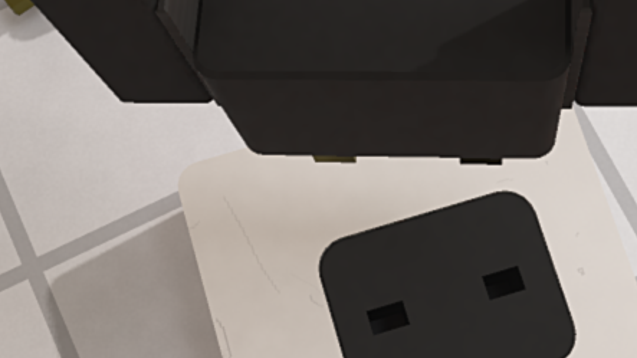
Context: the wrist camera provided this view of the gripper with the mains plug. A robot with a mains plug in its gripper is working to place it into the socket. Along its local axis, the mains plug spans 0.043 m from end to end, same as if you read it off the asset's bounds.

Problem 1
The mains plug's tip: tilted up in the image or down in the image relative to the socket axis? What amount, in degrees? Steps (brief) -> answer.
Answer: Tip at (408, 152)
30 mm back along its center line: (390, 67)
If it were straight, that would be at (412, 81)
The difference has a component of 14.2 px up in the image
At about 7.69 px/mm, that's 14.2 / 7.69 = 1.8 mm
Its rear end leans asin(1.8 / 30) = 3° that way, so its tip points down in the image
Final answer: down, 3°
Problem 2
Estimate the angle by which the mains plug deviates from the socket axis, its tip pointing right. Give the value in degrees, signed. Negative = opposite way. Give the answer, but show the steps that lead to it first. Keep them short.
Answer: Tip at (408, 152)
30 mm back along its center line: (390, 67)
If it were straight, that would be at (412, 81)
The difference has a component of 22.0 px left
At about 8.16 px/mm, that's 22.0 / 8.16 = 2.7 mm
Its rear end leans asin(2.7 / 30) = 5° that way, so its tip points right
Final answer: +5
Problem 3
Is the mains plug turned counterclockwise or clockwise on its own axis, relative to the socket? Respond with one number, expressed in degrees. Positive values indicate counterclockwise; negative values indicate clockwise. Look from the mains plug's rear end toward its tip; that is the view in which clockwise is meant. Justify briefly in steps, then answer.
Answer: Across its tip, its midline runs from (316, 151) to (502, 153)
Matched to the socket, that would run from (319, 180) to (497, 124)
So it's rolled about 20° clockwise
Final answer: -20
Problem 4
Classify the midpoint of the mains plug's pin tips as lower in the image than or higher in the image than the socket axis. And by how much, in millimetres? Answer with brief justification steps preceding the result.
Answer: Tip at (408, 152), socket at (446, 300)
Gap along the axis ≈ 33.6 mm
Pushed straight in, it lands at (405, 205)
Its miss has a component of 95.3 px up in the image
Scale that way ≈ 5.36 px/mm
Offset = 95.3 / 5.36 = 17.8 mm
Final answer: higher, 17.8 mm
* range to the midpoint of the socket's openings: 18.0 cm
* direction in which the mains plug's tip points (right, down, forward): [0.10, 0.27, 0.96]
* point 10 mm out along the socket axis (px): (449, 291)
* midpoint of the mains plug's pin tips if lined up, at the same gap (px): (457, 267)
